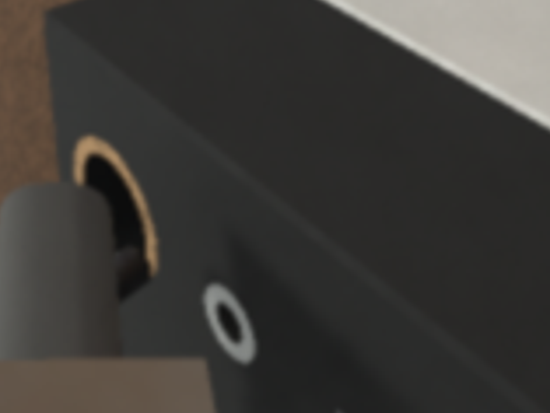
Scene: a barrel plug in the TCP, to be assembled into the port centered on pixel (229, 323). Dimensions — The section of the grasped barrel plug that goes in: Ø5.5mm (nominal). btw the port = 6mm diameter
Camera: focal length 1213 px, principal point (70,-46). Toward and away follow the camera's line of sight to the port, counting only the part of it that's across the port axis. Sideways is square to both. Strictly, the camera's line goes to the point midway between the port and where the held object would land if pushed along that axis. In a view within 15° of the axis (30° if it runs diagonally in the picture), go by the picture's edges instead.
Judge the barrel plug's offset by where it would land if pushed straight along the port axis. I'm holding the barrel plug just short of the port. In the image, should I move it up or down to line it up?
down

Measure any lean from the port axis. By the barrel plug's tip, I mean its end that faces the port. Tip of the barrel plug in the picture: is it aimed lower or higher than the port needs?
higher

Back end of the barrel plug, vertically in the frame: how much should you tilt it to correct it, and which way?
9°, up
